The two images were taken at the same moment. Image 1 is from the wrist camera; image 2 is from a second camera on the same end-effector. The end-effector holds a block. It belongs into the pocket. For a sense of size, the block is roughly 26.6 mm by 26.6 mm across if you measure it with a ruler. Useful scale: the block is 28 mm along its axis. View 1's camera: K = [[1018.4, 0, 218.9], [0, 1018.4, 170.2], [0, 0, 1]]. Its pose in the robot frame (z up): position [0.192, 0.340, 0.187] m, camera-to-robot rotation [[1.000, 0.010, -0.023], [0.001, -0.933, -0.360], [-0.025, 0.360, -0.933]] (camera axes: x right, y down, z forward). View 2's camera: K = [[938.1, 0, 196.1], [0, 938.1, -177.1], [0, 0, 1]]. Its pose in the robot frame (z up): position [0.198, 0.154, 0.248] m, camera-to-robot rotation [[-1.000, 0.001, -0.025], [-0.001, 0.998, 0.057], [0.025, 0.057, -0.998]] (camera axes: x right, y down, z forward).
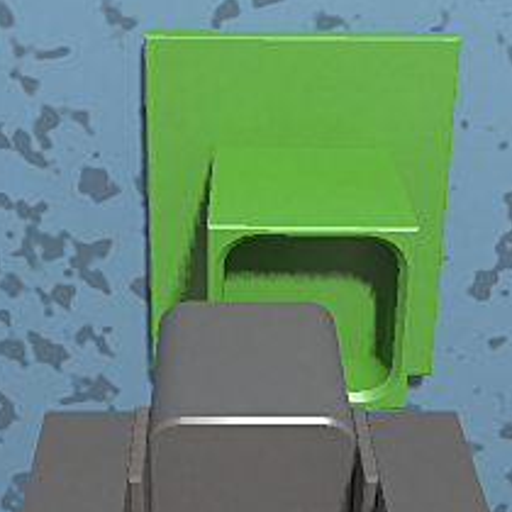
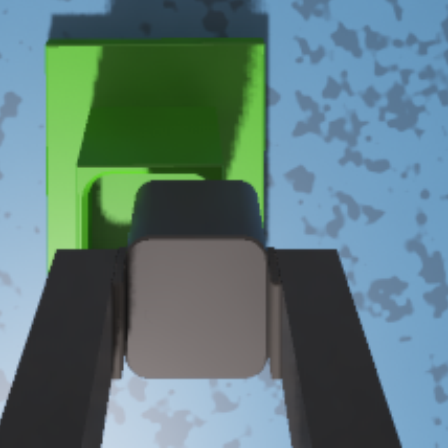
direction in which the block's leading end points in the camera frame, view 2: [0.00, 0.00, 1.00]
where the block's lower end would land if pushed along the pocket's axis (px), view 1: (246, 341)
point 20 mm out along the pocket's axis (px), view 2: (147, 286)
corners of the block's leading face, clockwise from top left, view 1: (161, 302), (332, 302), (324, 439), (165, 439)
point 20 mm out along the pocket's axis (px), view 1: (317, 390)
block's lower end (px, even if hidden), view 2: (196, 240)
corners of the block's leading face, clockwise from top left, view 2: (137, 181), (255, 181), (255, 299), (137, 299)
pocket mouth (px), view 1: (309, 321)
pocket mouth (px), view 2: (150, 237)
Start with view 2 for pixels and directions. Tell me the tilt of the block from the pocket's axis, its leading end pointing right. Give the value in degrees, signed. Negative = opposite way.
1
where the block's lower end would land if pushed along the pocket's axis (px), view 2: (195, 219)
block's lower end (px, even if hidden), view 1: (245, 373)
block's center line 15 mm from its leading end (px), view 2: (196, 274)
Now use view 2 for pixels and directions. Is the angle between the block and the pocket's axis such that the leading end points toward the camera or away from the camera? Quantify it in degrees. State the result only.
3° away
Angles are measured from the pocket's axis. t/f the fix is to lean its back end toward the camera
false
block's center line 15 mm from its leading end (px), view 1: (248, 436)
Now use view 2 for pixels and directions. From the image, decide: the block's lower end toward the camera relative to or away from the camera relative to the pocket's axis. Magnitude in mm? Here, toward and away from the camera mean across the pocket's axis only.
4 mm toward
